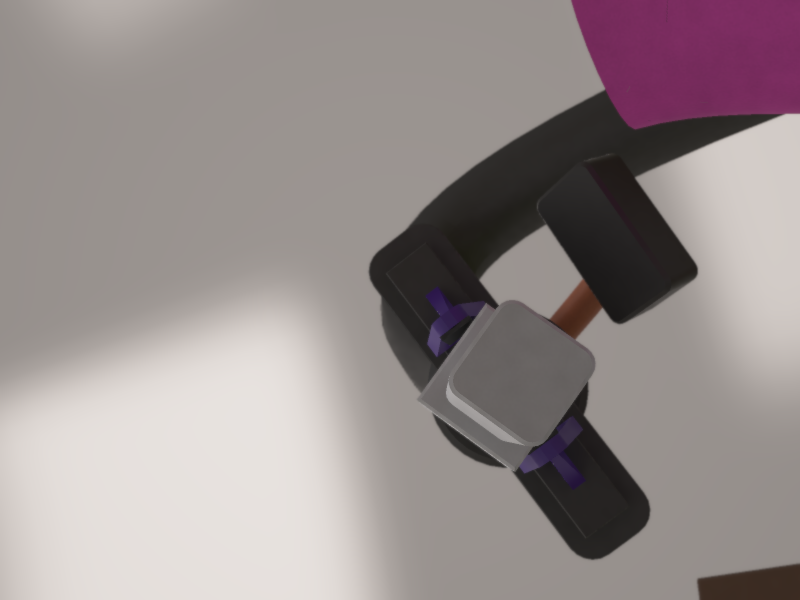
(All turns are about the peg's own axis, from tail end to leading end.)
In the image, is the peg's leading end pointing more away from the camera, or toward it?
Toward
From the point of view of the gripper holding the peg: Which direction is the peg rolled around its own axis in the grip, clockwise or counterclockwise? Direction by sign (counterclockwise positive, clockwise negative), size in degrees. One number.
-17
